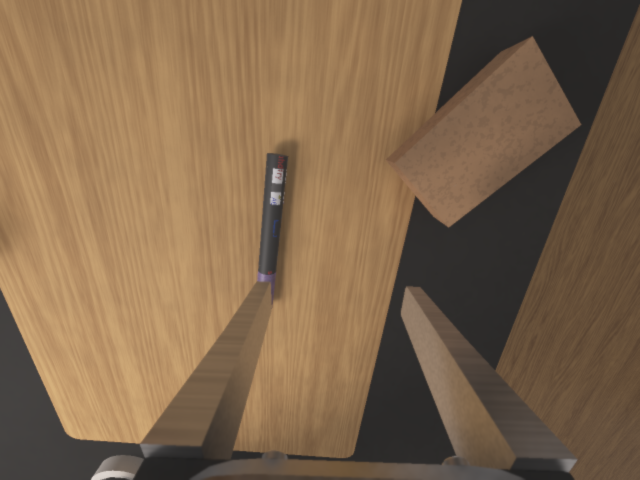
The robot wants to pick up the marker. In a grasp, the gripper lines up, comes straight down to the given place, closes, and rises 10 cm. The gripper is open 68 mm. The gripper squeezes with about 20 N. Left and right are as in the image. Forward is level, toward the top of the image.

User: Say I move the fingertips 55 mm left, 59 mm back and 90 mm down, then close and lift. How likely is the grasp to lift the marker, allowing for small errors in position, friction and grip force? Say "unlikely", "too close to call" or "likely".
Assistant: likely
